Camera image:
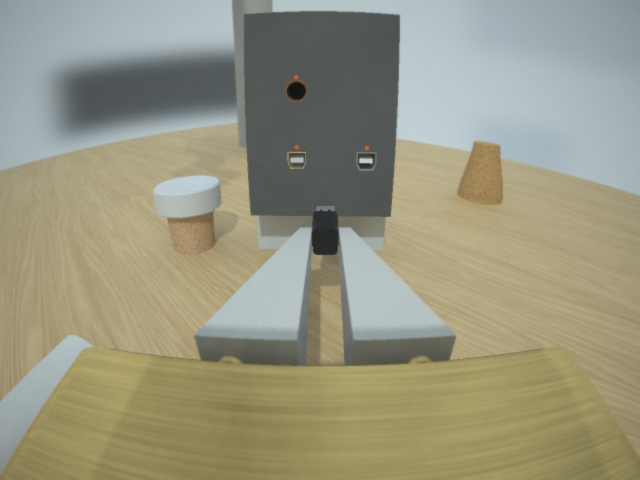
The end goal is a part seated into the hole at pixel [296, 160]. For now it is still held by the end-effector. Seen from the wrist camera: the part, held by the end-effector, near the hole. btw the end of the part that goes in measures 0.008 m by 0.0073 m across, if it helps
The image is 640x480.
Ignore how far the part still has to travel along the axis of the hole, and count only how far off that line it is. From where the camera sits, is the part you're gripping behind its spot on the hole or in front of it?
Behind
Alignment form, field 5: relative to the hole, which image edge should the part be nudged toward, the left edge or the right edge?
Left edge
